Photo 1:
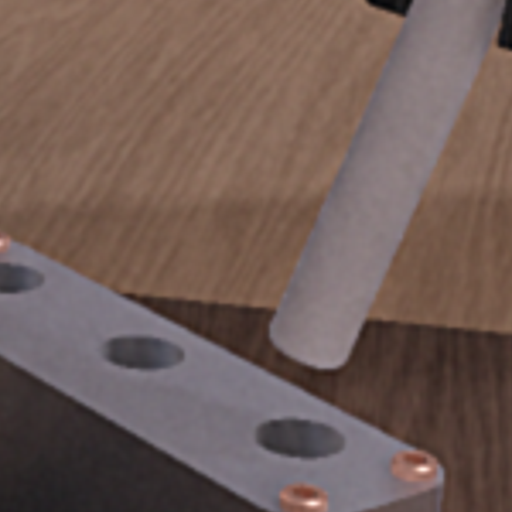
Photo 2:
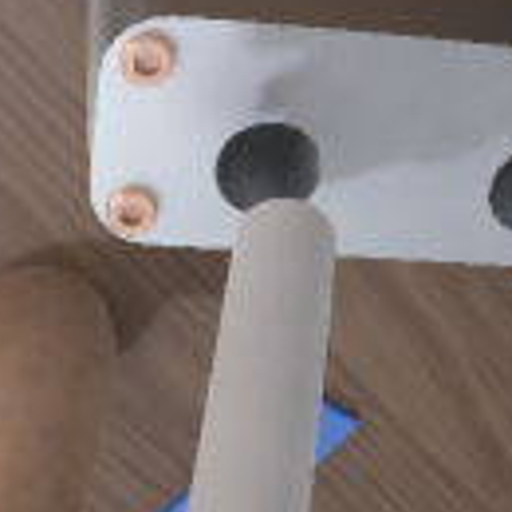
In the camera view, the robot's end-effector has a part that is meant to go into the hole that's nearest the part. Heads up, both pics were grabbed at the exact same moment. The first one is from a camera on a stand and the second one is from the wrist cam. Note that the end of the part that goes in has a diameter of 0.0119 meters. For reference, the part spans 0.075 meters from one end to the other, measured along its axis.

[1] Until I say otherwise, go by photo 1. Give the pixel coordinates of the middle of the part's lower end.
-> (304, 350)
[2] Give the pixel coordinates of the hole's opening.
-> (299, 438)
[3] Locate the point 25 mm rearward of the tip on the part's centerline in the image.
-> (373, 197)
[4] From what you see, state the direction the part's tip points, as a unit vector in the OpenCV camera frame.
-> [-0.32, 0.87, 0.37]
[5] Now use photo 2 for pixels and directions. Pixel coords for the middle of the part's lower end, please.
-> (287, 231)
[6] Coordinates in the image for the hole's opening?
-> (268, 170)
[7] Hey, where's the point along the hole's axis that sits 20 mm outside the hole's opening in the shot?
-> (289, 259)
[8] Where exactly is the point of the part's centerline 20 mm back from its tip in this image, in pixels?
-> (269, 363)
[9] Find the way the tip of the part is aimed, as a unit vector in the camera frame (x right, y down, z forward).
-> [0.18, -0.74, 0.65]
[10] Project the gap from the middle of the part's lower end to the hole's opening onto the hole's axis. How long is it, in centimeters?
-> 1.39 cm
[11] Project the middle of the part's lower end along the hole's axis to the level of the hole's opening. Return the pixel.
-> (272, 171)
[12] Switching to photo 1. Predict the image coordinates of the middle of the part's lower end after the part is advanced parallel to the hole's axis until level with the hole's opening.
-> (296, 436)
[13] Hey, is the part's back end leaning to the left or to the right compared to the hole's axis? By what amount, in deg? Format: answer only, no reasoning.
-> Right, 17°
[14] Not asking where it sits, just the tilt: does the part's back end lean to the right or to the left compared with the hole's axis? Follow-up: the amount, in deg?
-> Right, 17°
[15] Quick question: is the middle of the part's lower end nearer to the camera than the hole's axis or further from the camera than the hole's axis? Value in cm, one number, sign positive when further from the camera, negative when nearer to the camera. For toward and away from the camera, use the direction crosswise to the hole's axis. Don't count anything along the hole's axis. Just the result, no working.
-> 0.05
